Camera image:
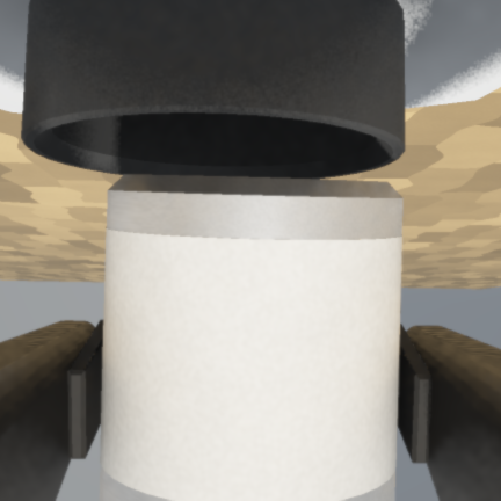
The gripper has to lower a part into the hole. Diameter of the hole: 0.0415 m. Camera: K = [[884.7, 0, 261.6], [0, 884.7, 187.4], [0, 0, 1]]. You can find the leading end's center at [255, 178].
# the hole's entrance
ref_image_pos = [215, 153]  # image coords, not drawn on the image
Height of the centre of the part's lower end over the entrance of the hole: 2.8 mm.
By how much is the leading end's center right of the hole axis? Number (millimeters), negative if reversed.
5

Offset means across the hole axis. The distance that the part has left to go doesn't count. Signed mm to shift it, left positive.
5 mm

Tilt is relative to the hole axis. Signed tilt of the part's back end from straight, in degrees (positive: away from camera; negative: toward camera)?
+9°

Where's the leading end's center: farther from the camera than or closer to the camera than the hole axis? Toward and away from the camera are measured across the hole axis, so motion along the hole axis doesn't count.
farther

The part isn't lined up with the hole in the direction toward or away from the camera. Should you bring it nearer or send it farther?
Nearer
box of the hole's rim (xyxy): [50, 117, 376, 179]
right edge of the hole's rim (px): [374, 157]
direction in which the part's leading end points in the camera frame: [0.03, -1.00, 0.00]
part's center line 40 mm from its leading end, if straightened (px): [249, 496]
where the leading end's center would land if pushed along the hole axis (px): [256, 157]
